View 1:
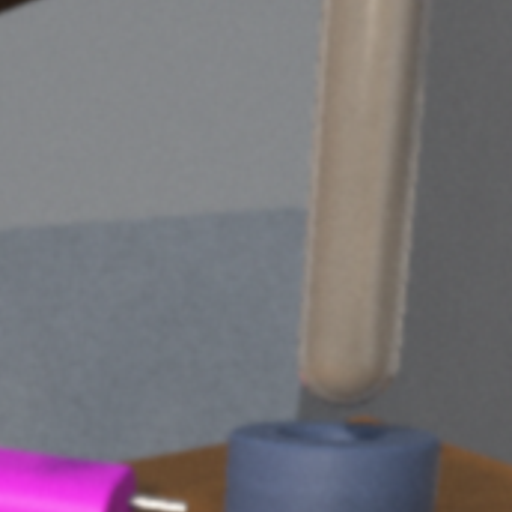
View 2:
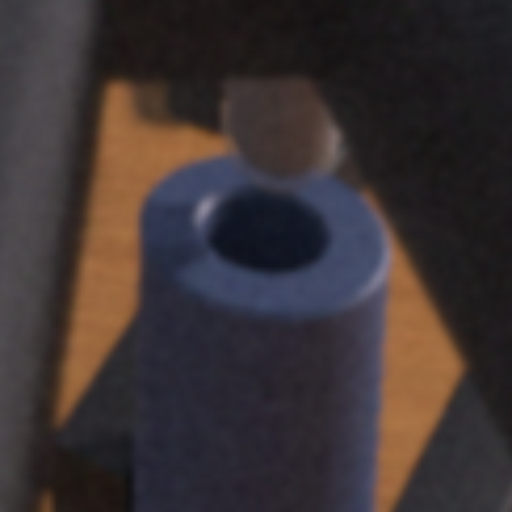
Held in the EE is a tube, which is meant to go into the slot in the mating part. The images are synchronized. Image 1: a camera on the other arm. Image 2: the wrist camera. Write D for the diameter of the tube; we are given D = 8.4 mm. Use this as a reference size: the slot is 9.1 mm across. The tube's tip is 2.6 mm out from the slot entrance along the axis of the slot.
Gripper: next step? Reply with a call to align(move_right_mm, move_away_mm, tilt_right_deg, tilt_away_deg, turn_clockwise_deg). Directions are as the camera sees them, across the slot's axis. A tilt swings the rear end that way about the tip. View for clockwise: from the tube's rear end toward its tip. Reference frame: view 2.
align(-0.9, -2.4, 0, 0, 0)
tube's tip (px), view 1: [343, 406]
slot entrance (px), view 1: [333, 432]
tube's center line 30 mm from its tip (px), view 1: [374, 25]
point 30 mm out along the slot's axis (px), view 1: [362, 65]
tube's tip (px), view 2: [277, 179]
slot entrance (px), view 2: [262, 228]
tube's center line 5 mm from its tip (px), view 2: [279, 122]
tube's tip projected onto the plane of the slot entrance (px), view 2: [276, 209]
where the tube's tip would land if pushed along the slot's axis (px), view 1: [341, 436]
